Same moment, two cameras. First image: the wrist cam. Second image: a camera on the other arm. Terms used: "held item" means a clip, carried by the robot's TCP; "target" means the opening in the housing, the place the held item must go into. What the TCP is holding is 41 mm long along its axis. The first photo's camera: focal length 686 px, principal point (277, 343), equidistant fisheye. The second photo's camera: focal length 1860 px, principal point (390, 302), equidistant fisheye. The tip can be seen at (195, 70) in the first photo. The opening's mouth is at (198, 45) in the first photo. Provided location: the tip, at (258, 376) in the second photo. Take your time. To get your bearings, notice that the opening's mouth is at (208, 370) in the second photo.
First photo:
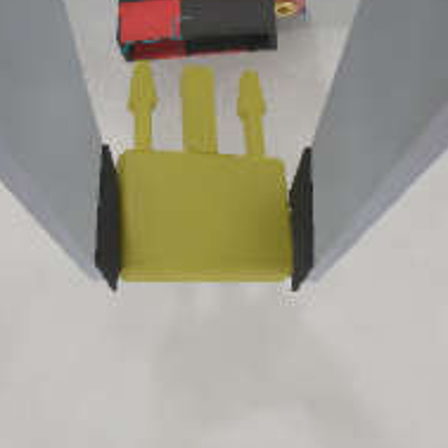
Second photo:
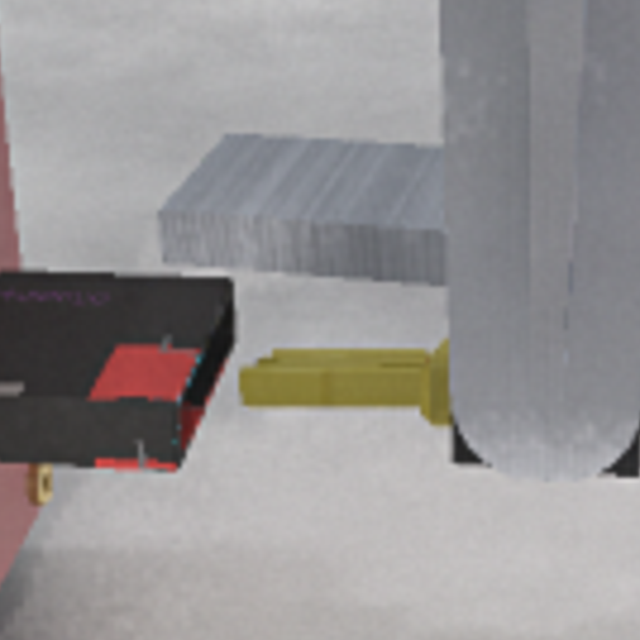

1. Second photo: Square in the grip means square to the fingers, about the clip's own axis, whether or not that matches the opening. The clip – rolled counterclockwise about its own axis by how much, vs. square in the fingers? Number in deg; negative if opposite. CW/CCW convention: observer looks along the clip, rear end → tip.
-14.9
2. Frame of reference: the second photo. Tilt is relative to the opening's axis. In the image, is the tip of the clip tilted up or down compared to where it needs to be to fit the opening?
down
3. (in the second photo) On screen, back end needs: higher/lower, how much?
Lower, 1.9°
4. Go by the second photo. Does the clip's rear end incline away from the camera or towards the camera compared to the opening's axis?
Away
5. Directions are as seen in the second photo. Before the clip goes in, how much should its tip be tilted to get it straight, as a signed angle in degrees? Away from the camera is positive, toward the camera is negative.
+1.8°
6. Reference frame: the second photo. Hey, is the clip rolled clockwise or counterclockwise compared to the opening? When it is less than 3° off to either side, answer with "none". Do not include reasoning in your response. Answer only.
Clockwise
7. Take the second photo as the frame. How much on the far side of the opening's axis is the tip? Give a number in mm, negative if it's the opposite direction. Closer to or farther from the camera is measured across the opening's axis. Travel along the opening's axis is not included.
0
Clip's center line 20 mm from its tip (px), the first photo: (201, 165)
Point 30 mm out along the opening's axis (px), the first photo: (199, 188)
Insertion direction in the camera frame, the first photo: [-0.05, -0.99, 0.15]
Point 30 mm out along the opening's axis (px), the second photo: (482, 381)
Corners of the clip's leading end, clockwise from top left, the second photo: (239, 367), (274, 348), (275, 384), (240, 407)
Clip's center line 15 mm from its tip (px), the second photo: (396, 377)
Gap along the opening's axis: 6 mm
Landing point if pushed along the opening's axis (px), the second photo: (207, 373)
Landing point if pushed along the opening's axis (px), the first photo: (195, 46)
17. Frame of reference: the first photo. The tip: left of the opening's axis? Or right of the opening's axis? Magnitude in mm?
0 mm
